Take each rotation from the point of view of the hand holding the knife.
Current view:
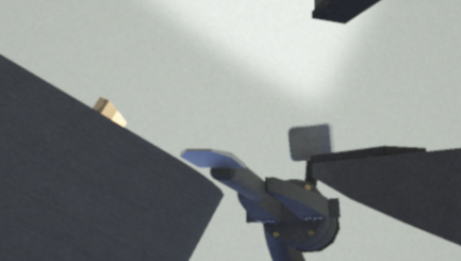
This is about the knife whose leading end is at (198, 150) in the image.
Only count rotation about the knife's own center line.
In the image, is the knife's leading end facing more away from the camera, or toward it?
Toward

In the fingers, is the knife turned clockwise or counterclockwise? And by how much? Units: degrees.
7° counterclockwise
